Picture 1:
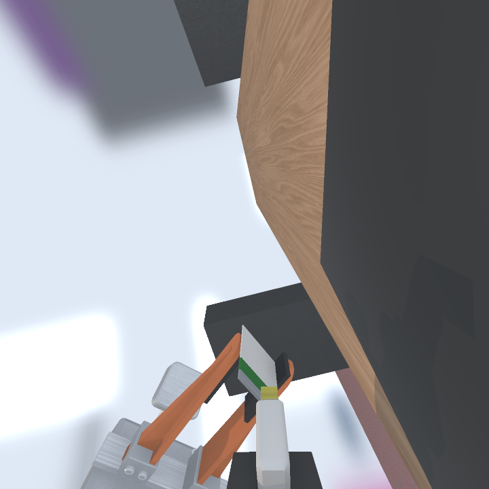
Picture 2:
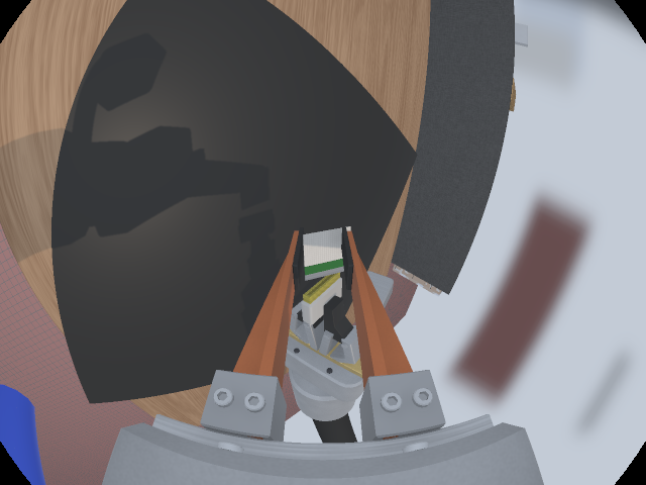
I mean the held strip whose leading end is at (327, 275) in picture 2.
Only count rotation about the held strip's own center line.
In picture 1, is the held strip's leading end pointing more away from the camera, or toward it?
toward
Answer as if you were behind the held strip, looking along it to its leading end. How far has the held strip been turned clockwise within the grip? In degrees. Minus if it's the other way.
-22
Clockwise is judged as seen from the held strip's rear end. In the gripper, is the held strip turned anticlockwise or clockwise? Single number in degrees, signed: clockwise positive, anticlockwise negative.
-22
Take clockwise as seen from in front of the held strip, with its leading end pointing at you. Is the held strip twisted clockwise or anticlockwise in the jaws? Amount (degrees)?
clockwise, 22 deg
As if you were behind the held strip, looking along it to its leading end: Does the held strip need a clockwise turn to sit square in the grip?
yes
